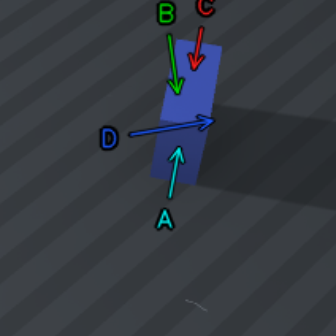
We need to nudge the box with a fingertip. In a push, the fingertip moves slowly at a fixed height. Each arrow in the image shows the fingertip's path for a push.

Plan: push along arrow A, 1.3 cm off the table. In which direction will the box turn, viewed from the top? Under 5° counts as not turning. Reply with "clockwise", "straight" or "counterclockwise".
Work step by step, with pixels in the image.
The push goes from [169, 197] to [179, 148].
In the image, it goes mostly up.
The center of mass is at [185, 111]. Projected to the push's height, it's at [183, 125].
The push's line passes through the center of mass.
Pushing up, through the center of mass, slides it with almost no turn.
Answer: straight
